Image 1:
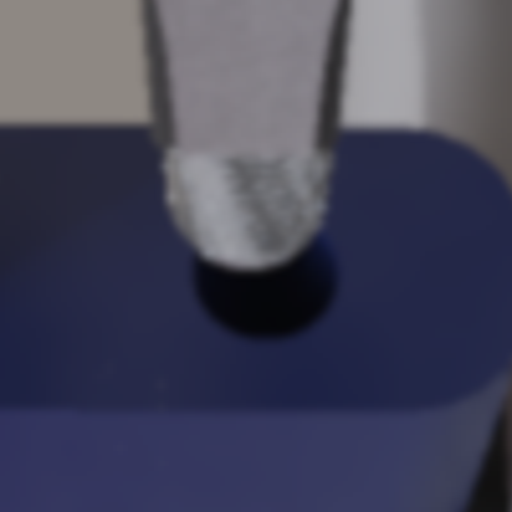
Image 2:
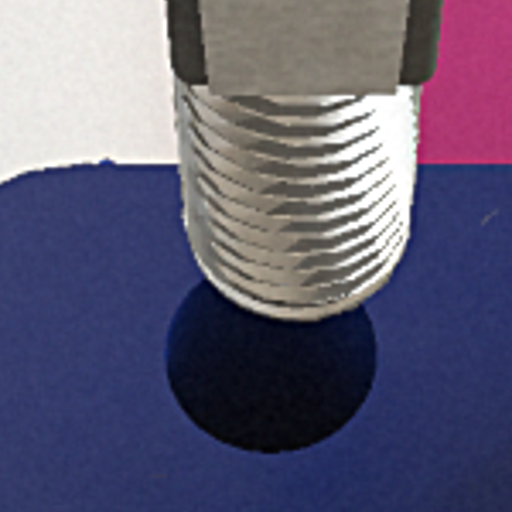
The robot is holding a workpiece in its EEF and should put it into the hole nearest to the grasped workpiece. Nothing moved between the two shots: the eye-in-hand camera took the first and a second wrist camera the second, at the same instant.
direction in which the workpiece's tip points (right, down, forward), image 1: [0.01, 0.42, 0.91]

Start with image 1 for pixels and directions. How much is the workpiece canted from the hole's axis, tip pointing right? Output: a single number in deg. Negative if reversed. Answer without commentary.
0
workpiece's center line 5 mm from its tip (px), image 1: [249, 167]
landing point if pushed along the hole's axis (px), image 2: [296, 338]
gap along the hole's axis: 16 mm

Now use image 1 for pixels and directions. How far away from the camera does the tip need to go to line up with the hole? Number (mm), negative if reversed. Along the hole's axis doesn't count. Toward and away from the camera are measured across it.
1
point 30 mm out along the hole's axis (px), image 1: [271, 89]
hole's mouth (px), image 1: [265, 272]
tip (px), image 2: [297, 222]
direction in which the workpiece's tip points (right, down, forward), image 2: [0.02, 0.48, 0.88]

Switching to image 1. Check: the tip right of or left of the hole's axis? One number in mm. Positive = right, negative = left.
-1
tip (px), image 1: [248, 196]
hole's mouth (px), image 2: [270, 353]
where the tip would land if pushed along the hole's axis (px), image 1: [247, 282]
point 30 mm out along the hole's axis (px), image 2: [266, 109]
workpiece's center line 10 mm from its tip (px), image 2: [297, 128]
